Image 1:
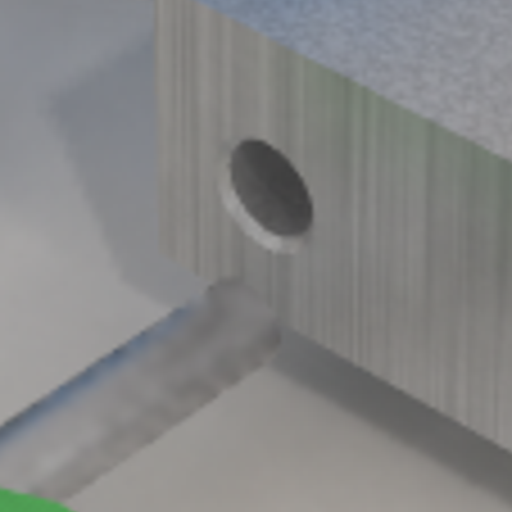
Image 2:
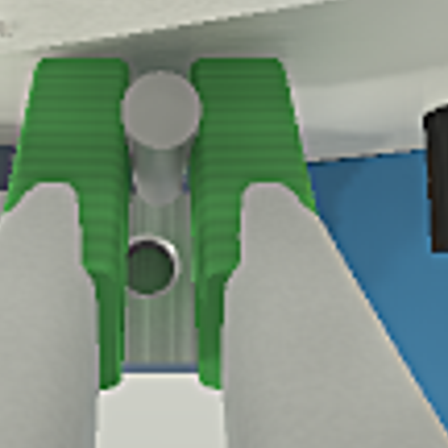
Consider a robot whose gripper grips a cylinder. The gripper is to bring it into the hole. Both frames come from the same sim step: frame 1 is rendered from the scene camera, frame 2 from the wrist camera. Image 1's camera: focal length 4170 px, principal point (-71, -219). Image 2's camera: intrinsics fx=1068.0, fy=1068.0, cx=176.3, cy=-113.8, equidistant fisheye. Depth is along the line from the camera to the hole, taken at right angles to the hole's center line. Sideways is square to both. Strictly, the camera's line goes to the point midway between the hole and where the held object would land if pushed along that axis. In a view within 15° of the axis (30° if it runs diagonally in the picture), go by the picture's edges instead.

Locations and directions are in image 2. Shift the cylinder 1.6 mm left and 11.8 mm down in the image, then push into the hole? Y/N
No. Swing the cylinder's rear end 2.1° up in the image, pivoting on its leading end. Then make that move, and push it straight in.
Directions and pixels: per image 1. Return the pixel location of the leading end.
(244, 320)
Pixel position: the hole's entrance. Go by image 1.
(264, 194)
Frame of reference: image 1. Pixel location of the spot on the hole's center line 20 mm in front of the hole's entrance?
(62, 335)
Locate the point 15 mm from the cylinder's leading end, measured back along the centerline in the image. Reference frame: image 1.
(97, 419)
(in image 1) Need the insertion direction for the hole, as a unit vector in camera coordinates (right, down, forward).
[0.71, -0.40, 0.58]
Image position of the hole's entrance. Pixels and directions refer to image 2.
(146, 267)
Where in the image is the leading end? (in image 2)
(158, 182)
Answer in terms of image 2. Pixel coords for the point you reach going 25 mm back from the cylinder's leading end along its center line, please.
(159, 160)
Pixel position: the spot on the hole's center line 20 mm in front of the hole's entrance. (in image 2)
(145, 257)
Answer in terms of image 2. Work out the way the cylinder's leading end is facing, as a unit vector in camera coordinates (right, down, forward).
[-0.02, 0.37, 0.93]
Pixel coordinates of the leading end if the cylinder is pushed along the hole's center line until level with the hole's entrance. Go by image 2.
(158, 182)
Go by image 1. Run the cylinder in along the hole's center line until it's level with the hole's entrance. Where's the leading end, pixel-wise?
(247, 318)
